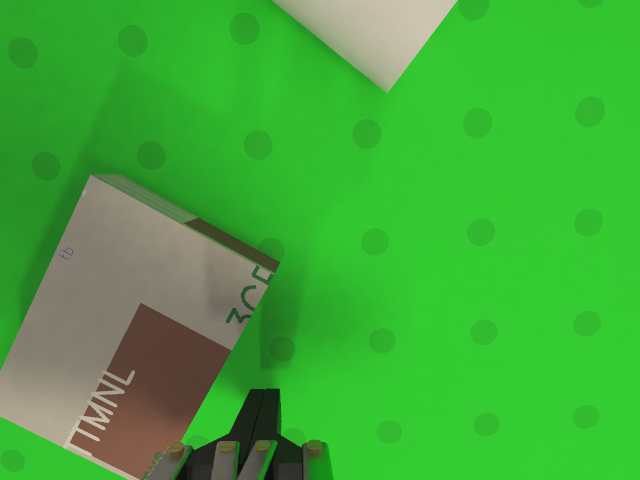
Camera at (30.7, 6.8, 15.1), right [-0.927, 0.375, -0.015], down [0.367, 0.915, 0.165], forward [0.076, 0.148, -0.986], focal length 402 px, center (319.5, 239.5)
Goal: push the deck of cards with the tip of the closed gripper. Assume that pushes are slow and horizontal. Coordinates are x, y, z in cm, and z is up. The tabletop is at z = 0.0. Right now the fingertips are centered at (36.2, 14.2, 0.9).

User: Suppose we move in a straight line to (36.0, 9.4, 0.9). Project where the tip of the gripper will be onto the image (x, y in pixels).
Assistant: (219, 293)

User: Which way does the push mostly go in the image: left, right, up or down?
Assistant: up

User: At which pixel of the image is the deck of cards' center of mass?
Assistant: (136, 333)

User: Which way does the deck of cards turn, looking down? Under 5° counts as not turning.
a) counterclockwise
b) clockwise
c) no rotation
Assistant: a
